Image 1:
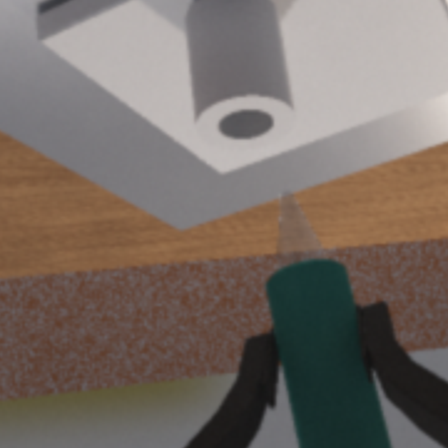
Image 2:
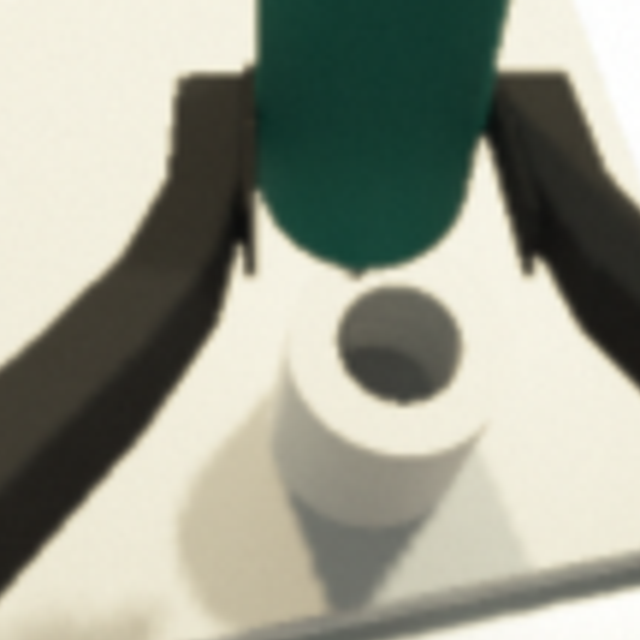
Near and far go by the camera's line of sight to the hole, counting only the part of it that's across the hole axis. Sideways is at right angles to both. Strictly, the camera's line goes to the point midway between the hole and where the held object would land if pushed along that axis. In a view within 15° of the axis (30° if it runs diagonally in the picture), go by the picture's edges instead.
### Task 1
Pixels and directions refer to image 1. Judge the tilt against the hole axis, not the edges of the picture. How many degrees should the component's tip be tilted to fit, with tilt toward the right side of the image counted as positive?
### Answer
4°
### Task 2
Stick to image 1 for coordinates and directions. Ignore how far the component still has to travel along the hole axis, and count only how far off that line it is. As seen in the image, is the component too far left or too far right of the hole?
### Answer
Too far right
